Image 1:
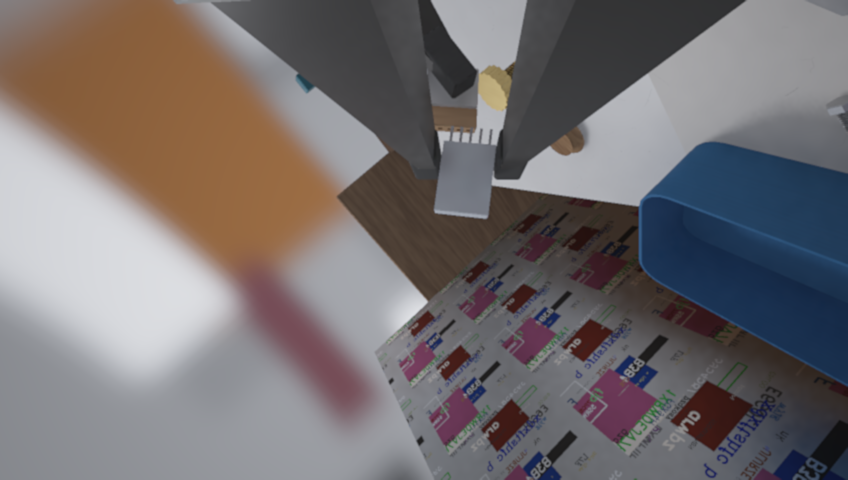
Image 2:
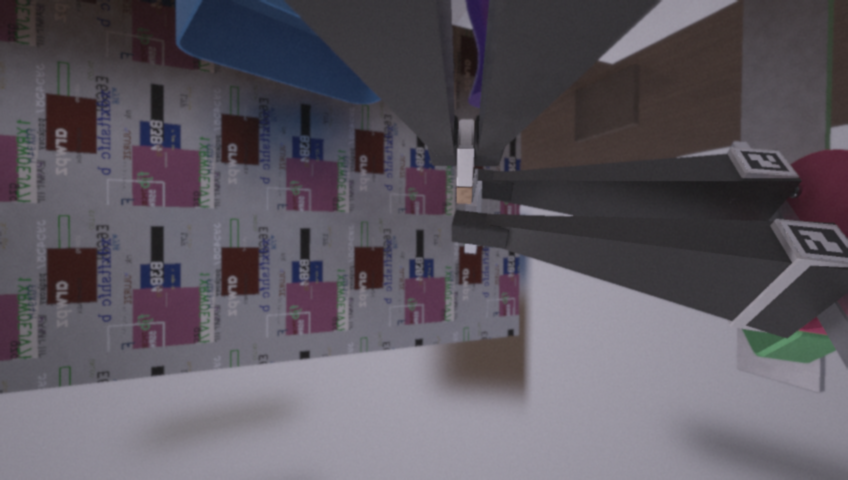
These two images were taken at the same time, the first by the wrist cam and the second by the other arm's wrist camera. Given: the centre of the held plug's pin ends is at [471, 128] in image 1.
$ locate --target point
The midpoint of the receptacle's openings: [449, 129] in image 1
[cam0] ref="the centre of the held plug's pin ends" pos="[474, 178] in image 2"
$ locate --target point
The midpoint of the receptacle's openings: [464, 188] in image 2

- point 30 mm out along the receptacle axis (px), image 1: [445, 208]
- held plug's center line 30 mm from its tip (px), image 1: [461, 208]
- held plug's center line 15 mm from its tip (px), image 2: [473, 209]
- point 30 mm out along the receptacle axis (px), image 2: [462, 243]
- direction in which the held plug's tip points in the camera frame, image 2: [-0.07, -0.76, -0.64]
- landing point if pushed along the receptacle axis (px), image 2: [474, 177]
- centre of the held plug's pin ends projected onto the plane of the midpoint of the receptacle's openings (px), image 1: [471, 126]
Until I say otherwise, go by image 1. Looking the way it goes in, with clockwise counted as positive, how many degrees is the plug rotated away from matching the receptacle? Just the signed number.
-8
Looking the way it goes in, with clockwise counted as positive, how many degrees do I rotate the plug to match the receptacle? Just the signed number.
+8
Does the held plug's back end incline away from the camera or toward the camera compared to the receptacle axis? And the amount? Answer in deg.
toward, 2°
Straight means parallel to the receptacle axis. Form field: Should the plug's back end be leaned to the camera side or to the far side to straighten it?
The back end should be leaned 2° to the far side.
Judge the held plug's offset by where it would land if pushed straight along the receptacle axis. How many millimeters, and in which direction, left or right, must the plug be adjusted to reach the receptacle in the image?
8.0 mm, left
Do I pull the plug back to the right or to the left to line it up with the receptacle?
left
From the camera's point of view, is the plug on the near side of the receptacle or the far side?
The near side.
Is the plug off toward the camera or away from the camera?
toward the camera
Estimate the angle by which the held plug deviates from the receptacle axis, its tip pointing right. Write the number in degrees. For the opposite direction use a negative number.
4
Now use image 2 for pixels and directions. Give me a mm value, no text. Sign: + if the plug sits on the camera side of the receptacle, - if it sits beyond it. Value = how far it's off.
-7.8
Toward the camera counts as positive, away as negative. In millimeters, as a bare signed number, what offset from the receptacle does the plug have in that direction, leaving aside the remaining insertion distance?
-7.8
